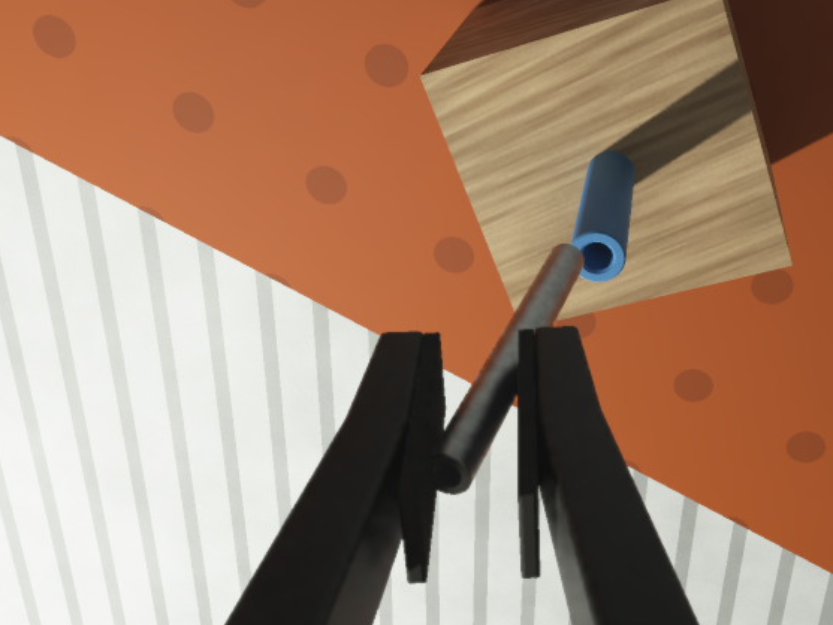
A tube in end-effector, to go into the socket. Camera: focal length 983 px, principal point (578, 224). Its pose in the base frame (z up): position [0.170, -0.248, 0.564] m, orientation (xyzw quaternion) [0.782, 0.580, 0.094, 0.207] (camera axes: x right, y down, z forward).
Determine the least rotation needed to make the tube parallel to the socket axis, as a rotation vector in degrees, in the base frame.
[-8, 3, 0]

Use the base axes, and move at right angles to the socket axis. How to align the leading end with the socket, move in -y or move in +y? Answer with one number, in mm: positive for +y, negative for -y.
-4

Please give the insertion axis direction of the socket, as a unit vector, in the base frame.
[0.00, 0.00, -1.00]

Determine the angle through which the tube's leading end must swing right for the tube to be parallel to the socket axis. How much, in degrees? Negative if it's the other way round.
-8

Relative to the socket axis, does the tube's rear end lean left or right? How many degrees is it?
8 degrees left

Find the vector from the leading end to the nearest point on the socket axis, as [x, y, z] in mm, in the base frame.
[20.2, -3.9, 0.0]

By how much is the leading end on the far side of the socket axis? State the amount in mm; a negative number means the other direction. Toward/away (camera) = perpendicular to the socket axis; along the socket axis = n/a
-20

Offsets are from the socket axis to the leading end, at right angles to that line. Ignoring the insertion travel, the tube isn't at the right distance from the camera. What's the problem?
It's too close to the camera.
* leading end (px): (566, 259)
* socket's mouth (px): (597, 257)
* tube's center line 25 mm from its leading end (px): (527, 330)
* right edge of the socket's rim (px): (612, 260)
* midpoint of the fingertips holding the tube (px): (481, 368)
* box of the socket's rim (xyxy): [581, 243, 612, 271]
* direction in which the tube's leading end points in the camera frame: [0.24, -0.42, 0.88]
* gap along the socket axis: 40 mm
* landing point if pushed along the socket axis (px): (585, 174)
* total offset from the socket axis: 21 mm
